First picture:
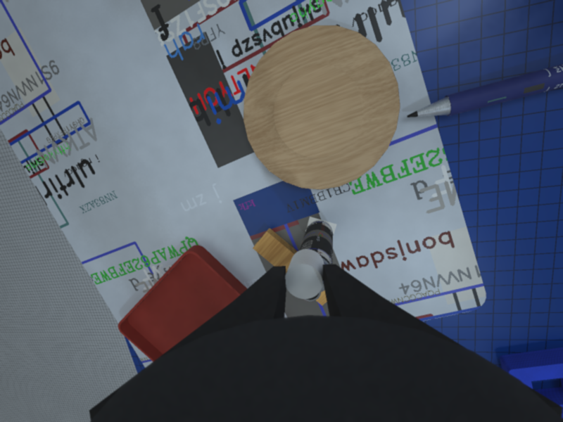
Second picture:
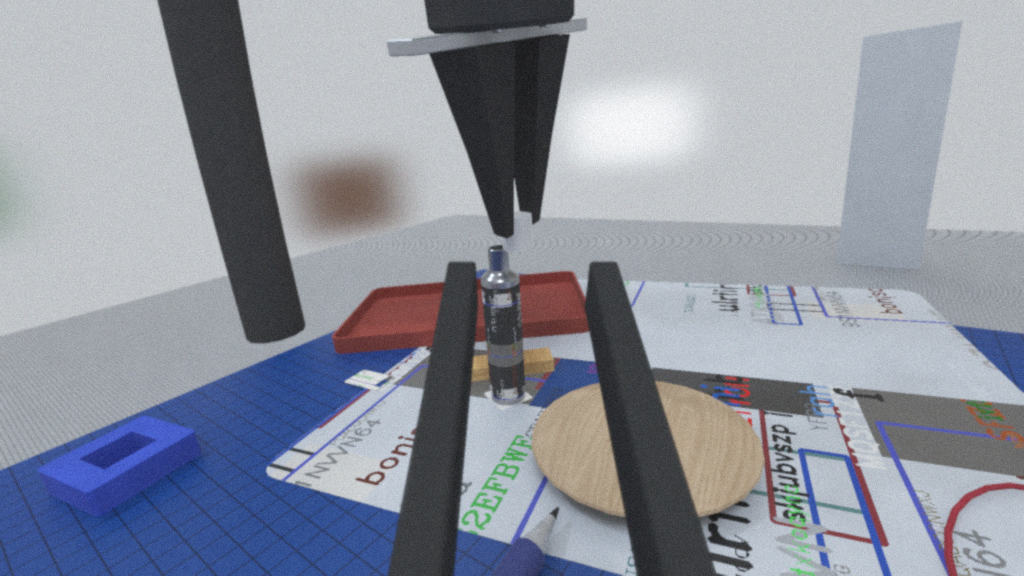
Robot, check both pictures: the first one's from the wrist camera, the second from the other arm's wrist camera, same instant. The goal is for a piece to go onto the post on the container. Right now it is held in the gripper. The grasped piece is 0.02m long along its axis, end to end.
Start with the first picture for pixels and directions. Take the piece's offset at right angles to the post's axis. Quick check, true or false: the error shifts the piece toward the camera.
True
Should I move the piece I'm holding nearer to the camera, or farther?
I should move it farther.
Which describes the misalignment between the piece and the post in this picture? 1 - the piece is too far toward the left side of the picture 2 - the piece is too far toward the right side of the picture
1
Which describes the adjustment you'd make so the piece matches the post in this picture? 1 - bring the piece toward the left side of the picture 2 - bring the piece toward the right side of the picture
2
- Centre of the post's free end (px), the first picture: [309, 291]
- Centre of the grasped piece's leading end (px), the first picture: [307, 264]
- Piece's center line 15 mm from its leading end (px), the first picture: [304, 276]
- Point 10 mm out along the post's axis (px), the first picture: [307, 300]
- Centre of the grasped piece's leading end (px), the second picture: [518, 248]
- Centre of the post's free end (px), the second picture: [497, 247]
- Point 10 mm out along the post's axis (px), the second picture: [496, 232]
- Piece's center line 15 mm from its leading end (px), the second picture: [516, 223]
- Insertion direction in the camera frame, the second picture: [0.06, 0.93, 0.37]
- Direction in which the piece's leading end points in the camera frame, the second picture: [0.05, 0.93, 0.37]
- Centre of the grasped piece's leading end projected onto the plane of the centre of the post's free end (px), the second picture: [518, 251]
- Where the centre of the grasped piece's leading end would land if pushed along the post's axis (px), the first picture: [307, 263]
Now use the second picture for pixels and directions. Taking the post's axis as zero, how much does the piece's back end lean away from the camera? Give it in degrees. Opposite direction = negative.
0
